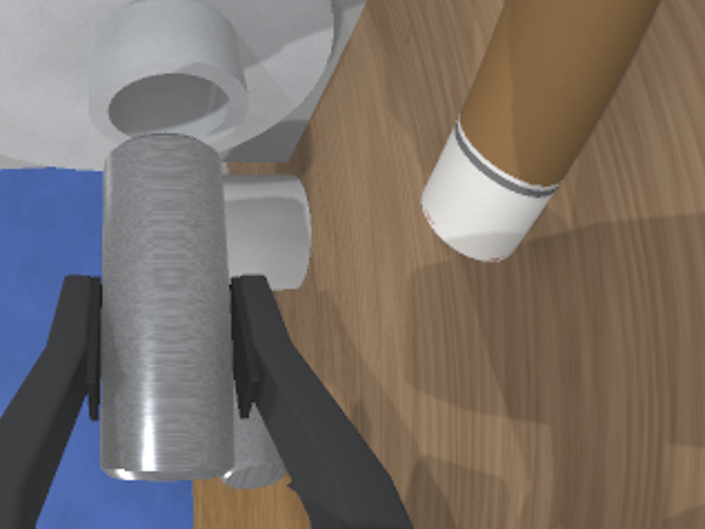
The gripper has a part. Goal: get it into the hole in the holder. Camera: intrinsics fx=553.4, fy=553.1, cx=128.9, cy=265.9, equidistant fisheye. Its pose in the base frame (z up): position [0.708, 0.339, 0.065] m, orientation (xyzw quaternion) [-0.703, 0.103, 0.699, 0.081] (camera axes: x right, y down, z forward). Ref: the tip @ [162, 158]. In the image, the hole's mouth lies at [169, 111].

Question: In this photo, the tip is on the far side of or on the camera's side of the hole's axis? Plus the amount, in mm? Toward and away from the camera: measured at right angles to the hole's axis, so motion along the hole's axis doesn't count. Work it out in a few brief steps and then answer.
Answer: Tip at [162, 158], hole at [169, 111]
Gap along the axis ≈ 11.1 mm
Pushed straight in, it lands at [160, 121]
Its miss has a component of 9.7 px away from the camera
Scale that way ≈ 2.18 px/mm
Offset = 9.7 / 2.18 = 4.4 mm
Answer: Far side, 4.4 mm

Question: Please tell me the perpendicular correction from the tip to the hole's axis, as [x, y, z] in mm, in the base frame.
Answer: [4.7, 0.3, -2.1]

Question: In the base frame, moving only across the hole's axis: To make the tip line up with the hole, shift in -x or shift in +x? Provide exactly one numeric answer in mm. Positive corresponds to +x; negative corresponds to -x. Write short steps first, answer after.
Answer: Move right ≈ 2.5 mm, along [0.10, 0.01, -1.00]
Move away from the camera ≈ -4.5 mm, along [-0.99, -0.07, -0.10]
x: 2.5 × 0.1 + -4.5 × -0.99 = 4.7 mm
Answer: 4.7

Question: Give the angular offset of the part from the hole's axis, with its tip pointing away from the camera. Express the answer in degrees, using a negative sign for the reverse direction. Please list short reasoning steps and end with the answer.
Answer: If it were straight, the part would be seen about 60° from end-on
It's seen about 62° from end-on
Its tail end leans 62 - 60 = 2° away from the camera, so its tip points towards the camera
Answer: -2

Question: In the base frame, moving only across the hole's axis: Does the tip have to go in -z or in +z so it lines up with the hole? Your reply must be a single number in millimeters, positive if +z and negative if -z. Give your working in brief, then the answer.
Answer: Move right ≈ 2.5 mm, along [0.10, 0.01, -1.00]
Move away from the camera ≈ -4.5 mm, along [-0.99, -0.07, -0.10]
z: 2.5 × -1.0 + -4.5 × -0.1 = -2.0 mm
Answer: -2.0

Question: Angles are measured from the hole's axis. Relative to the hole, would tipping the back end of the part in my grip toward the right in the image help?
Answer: Yes

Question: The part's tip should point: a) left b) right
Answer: a

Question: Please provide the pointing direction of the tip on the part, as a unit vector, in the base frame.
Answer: [-0.04, 1.00, -0.03]

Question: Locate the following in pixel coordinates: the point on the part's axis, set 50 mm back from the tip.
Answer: [166, 361]

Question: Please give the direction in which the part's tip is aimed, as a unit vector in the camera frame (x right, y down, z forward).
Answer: [0.00, -0.96, 0.29]

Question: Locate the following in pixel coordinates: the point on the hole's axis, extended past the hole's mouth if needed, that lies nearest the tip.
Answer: [172, 148]

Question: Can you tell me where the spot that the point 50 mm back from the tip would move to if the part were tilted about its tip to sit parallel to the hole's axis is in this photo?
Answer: [174, 360]
